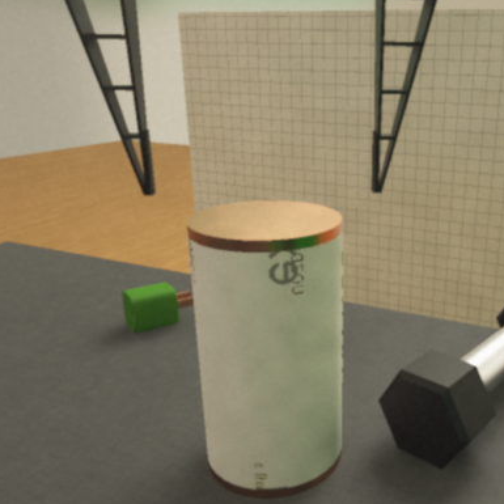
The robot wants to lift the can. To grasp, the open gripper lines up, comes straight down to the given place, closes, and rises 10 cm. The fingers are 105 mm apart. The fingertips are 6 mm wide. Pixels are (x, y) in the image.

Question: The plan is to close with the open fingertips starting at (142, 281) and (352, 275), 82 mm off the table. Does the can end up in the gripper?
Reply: No
